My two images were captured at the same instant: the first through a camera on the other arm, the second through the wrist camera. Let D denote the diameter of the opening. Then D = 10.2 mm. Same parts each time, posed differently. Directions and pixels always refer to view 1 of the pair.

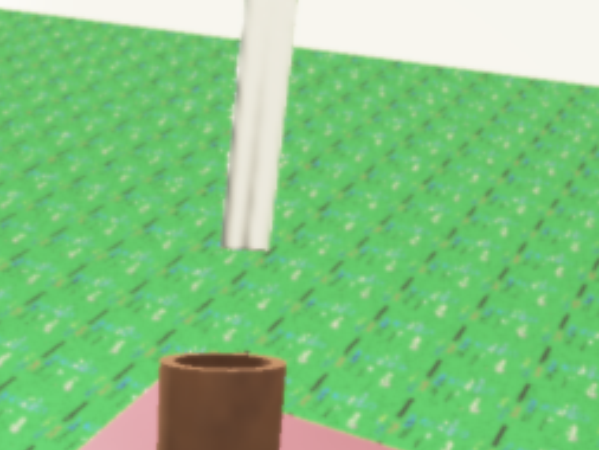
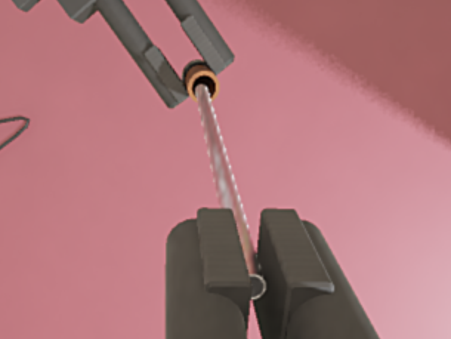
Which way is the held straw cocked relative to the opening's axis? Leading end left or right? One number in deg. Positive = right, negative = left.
-3
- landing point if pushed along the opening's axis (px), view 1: (237, 362)

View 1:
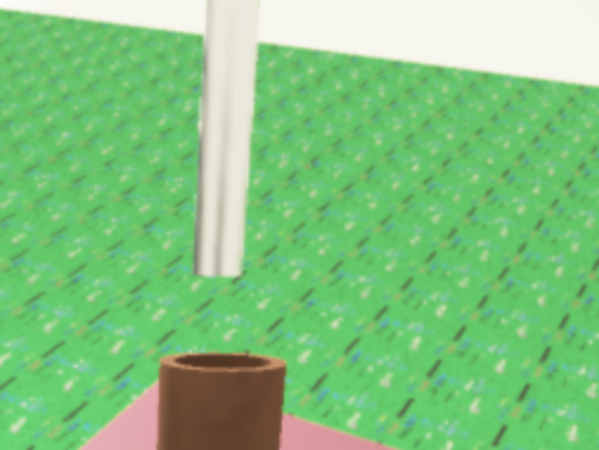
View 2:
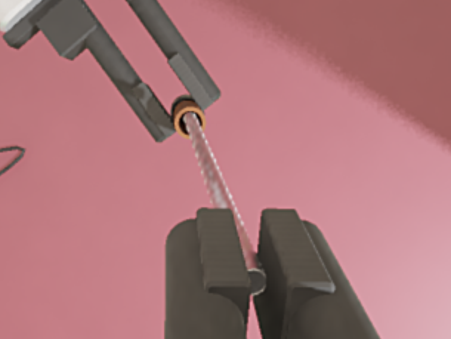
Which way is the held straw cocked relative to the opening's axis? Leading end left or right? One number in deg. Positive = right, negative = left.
0
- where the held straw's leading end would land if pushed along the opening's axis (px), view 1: (212, 365)

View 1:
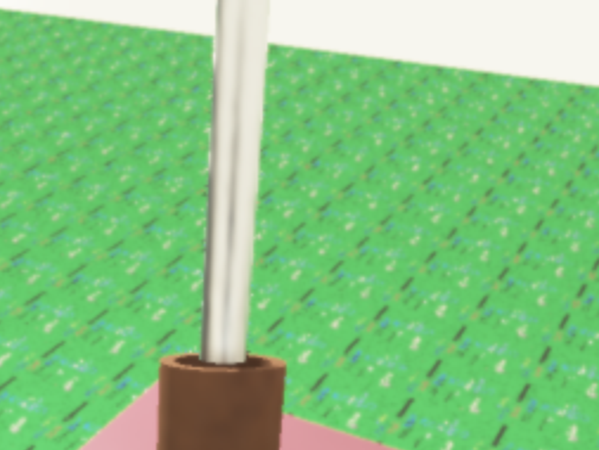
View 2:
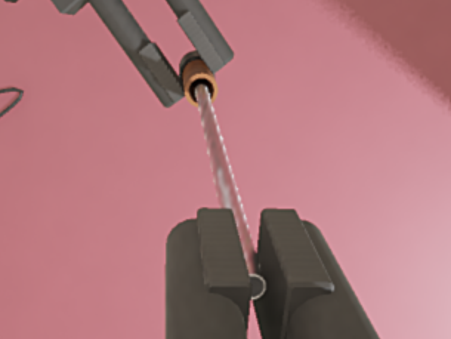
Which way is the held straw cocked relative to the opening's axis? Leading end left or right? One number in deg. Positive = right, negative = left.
0
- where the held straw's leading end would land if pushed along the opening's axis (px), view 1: (222, 361)

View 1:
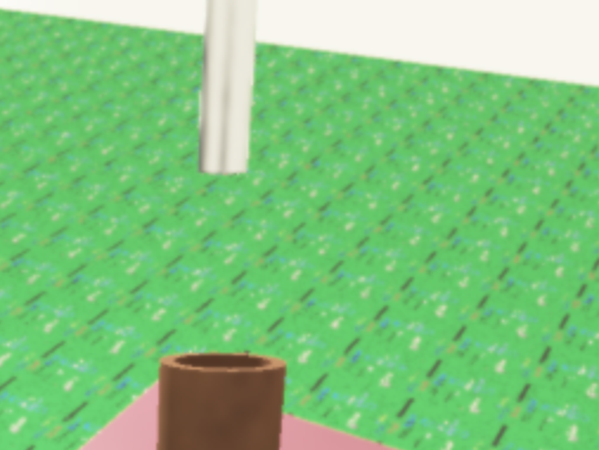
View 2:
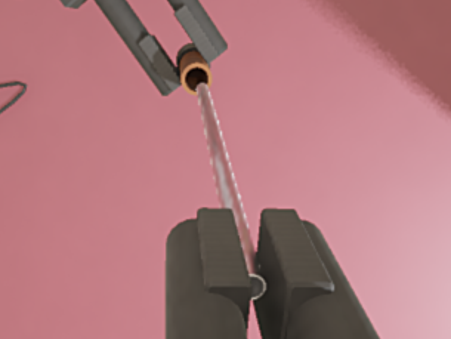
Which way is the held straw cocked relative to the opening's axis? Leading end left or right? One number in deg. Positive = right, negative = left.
0
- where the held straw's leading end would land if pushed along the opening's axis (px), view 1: (212, 359)

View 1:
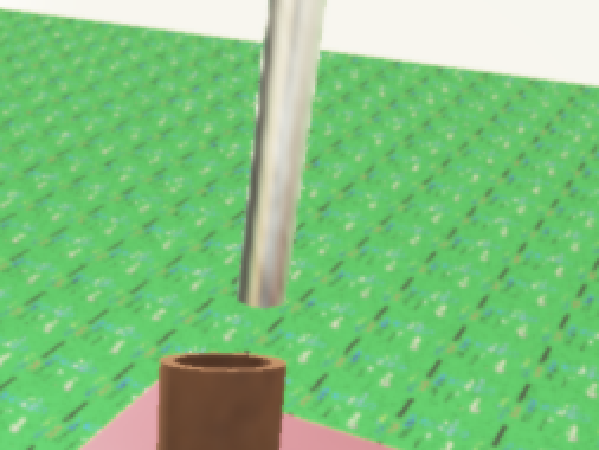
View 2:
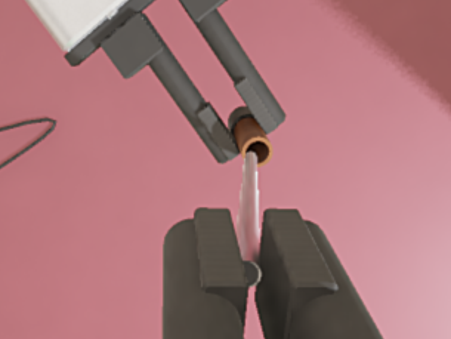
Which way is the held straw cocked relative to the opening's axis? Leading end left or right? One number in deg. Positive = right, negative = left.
-2
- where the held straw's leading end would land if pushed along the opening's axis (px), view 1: (256, 364)
